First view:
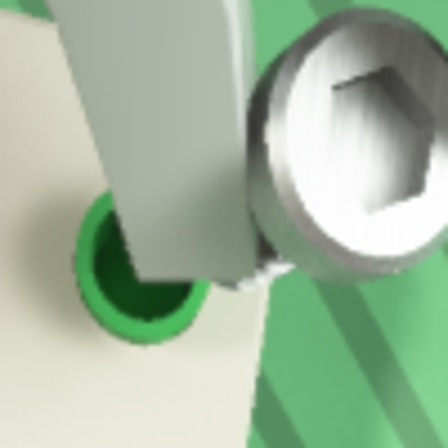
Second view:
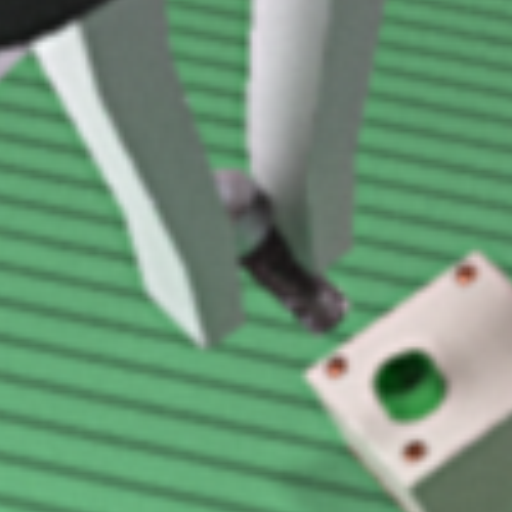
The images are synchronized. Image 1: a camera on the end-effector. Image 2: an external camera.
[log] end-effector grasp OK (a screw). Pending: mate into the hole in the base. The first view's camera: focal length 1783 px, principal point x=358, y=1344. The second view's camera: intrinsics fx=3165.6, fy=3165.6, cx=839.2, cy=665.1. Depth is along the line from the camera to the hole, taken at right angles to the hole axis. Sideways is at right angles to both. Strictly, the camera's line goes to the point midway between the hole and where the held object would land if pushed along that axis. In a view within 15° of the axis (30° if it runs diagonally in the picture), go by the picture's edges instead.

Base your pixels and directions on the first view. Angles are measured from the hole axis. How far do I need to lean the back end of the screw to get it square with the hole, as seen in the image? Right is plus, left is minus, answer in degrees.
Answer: -11°
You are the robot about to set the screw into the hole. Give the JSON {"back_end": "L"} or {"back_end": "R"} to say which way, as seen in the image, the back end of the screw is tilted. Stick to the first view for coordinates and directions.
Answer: {"back_end": "R"}
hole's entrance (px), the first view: x=144, y=260
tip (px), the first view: x=230, y=225
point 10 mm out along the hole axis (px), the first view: x=149, y=245
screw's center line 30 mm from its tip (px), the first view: x=347, y=159
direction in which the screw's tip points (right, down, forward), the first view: [-0.34, -0.38, 0.86]
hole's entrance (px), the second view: x=402, y=374
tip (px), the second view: x=327, y=314
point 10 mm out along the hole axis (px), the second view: x=381, y=339
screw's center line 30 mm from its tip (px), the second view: x=234, y=222
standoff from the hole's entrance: 23.0 mm
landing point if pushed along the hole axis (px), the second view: x=378, y=396
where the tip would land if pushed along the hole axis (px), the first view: x=210, y=263
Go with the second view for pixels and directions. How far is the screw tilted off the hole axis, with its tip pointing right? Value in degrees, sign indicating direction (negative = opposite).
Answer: 11
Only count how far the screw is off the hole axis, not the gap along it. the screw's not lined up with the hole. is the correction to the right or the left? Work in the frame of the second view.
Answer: to the right
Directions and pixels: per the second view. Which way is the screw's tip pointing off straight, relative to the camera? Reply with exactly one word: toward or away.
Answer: away
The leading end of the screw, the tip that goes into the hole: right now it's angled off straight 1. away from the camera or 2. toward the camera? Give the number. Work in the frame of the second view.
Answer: 1
